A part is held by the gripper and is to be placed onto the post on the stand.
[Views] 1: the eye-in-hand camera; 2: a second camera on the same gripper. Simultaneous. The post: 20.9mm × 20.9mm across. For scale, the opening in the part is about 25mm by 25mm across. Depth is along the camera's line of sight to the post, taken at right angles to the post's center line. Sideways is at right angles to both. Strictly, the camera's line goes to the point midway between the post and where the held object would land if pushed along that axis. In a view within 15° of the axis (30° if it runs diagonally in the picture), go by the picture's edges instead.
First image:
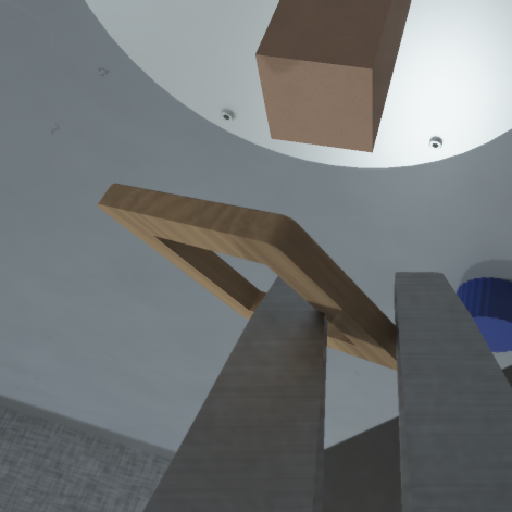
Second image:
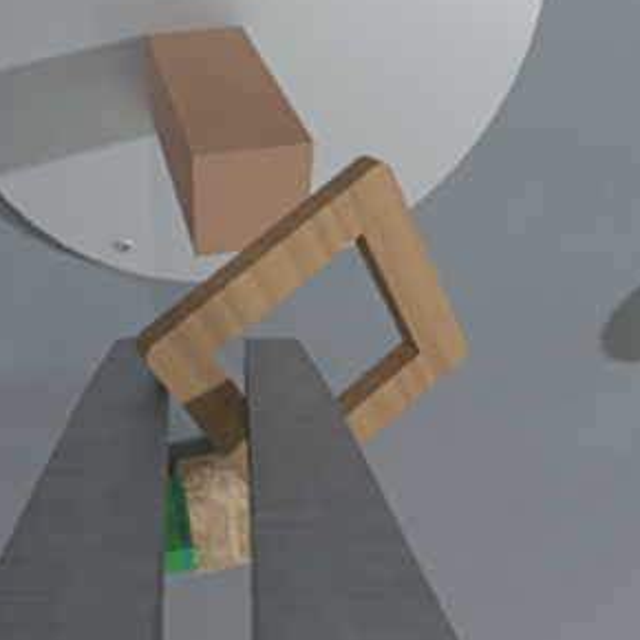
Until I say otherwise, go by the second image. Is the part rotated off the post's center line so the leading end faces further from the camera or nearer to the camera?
further
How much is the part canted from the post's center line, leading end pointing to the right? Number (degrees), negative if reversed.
-18
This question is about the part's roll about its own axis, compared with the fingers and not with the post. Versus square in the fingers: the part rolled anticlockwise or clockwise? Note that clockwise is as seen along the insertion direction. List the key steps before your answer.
Across its leading end, its midline runs from [201, 429] to [413, 254]
Square in the fingers, that would run from [182, 373] to [420, 311]
So it's rolled about 30° anticlockwise
=> anticlockwise
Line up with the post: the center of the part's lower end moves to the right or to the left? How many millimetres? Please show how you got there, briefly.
Leading end at [309, 340], post at [253, 201]
Gap along the axis ≈ 36.3 mm
Pushed straight on, it lands at [247, 200]
Its miss has a component of 4.5 px to the left
Scale that way ≈ 5.74 px/mm
Offset = 4.5 / 5.74 = 0.8 mm
=> right, 0.8 mm
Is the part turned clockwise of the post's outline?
No.
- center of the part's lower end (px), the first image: [269, 269]
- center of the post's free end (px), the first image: [317, 106]
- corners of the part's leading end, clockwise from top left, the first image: [107, 180], [291, 214], [422, 352], [256, 300]
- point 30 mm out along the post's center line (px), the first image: [273, 234]
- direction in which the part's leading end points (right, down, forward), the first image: [0.43, -0.84, 0.34]
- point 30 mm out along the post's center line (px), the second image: [302, 312]
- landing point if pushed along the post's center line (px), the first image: [322, 108]
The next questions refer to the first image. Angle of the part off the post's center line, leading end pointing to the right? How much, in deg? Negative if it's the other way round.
11
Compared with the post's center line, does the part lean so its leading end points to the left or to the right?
right
